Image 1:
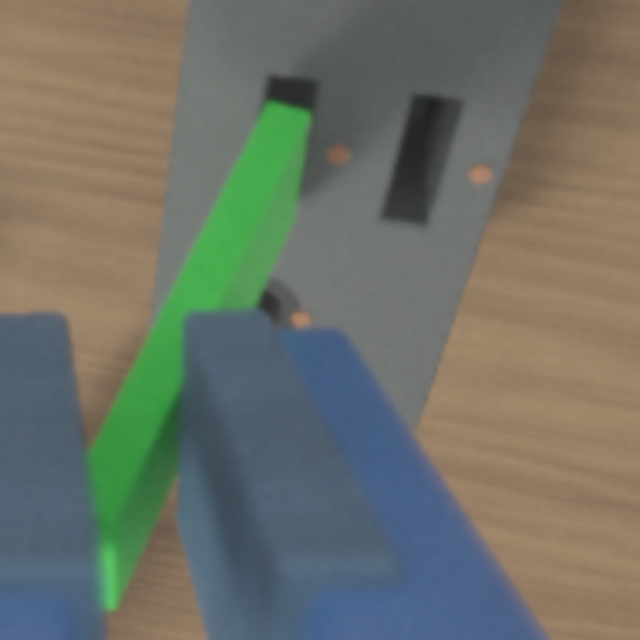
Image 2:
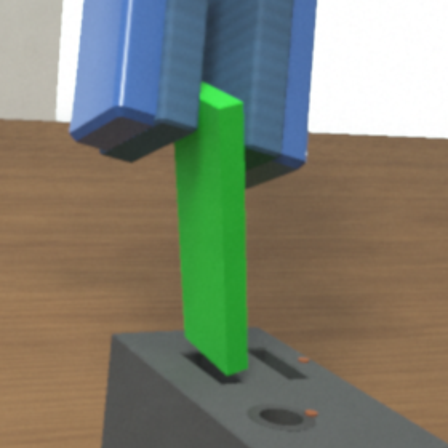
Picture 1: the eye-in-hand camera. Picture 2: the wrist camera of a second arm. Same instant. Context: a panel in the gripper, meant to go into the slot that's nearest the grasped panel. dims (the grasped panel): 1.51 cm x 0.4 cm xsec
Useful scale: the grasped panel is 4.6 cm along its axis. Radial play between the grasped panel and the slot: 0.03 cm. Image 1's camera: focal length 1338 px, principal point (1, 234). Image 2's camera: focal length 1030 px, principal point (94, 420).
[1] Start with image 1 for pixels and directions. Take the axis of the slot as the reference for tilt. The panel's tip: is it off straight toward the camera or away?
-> Toward, by 7°.

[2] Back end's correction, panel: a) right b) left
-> a

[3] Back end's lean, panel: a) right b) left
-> b
